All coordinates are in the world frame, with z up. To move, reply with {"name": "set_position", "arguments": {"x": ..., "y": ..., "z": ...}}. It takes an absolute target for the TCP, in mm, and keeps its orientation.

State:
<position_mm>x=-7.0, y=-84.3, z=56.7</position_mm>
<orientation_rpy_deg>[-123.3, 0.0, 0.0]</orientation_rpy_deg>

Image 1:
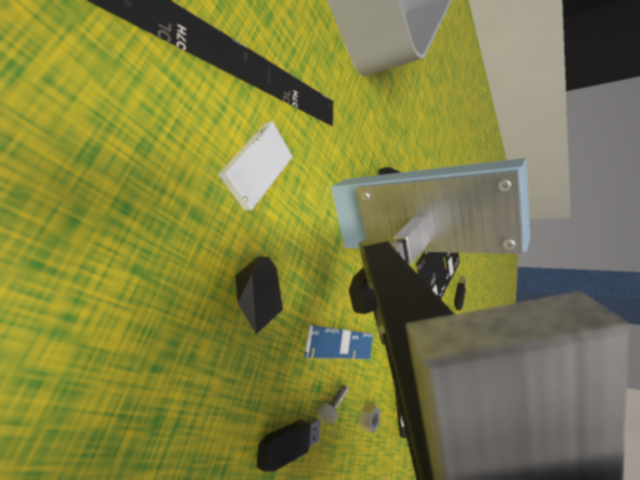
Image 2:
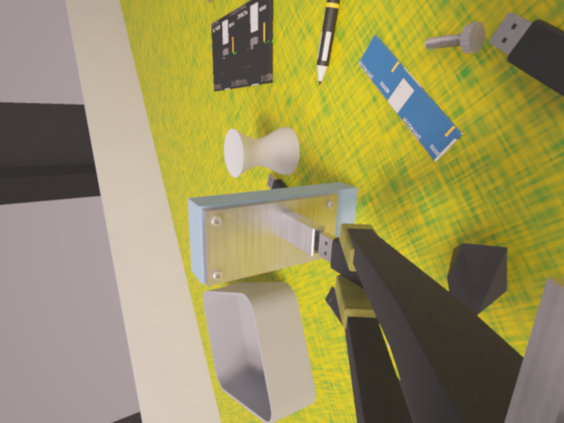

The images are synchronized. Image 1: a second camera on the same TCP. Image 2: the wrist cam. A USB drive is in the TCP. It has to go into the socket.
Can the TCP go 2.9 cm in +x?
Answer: {"name": "set_position", "arguments": {"x": 22.0, "y": -84.3, "z": 56.7}}
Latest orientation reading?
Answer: [-123.3, 0.0, 0.0]
